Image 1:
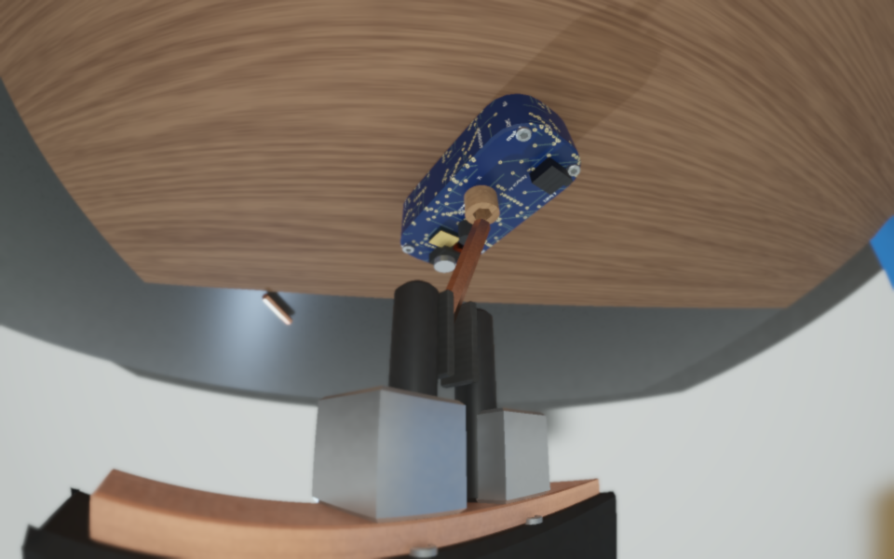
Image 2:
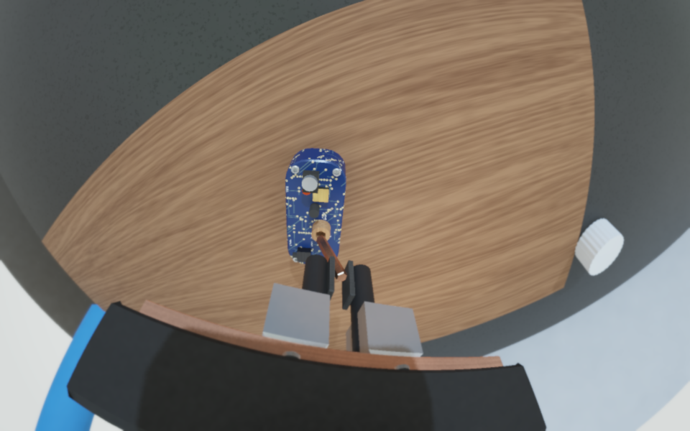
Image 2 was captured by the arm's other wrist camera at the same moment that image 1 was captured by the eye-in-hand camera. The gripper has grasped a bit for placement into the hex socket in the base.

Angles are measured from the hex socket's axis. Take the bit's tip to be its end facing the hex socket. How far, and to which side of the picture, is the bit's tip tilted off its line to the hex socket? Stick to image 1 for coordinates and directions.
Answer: 21° to the right
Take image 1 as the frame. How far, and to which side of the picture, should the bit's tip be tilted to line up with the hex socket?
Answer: 21° to the left
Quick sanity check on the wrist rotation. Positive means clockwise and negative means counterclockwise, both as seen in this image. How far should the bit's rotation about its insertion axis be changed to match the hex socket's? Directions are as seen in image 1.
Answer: -12°
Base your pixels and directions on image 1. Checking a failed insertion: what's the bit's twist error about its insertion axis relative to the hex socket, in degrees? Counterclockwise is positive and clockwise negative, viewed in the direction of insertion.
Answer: -12°
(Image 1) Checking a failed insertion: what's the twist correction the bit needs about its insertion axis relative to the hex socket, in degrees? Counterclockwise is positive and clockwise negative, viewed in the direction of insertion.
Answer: 12°
